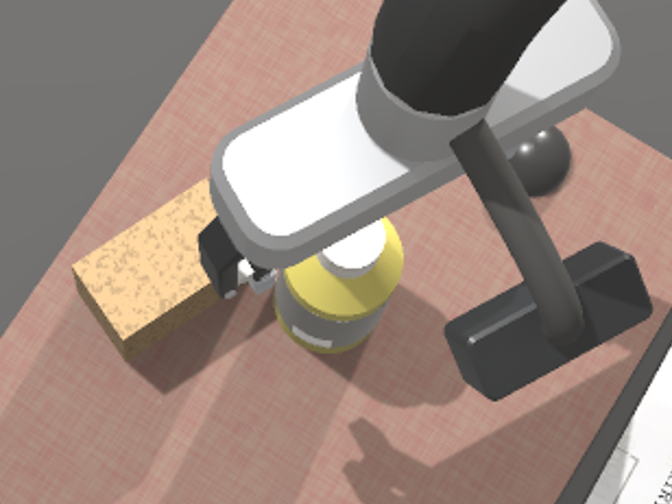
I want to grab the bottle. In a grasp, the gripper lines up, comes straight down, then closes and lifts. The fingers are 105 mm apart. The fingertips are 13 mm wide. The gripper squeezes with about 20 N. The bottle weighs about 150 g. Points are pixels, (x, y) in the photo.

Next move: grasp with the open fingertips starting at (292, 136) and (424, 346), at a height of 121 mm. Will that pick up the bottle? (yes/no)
yes
